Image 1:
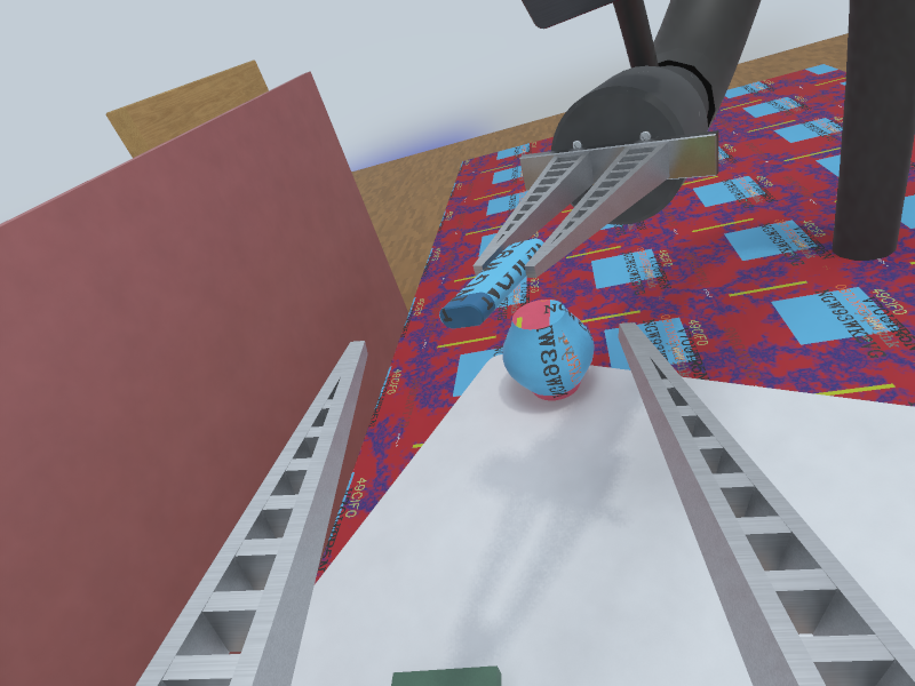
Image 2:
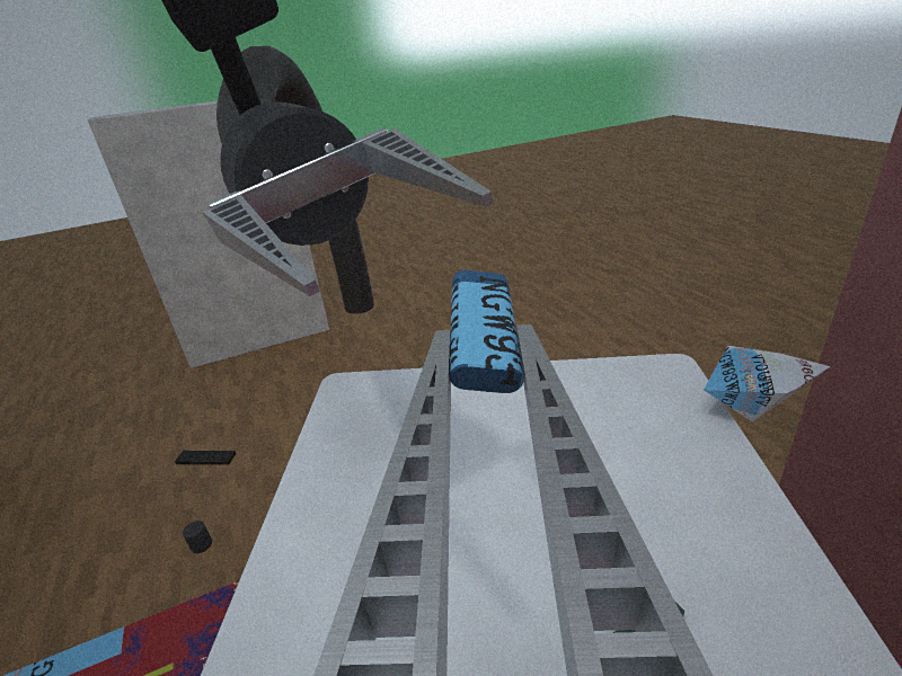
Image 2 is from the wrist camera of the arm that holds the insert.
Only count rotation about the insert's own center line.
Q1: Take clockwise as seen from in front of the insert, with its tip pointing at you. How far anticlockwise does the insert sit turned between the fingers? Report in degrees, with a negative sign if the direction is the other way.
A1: 11

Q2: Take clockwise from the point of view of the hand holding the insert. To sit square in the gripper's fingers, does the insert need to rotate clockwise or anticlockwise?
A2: Anticlockwise

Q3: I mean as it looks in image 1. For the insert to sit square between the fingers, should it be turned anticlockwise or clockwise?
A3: Clockwise
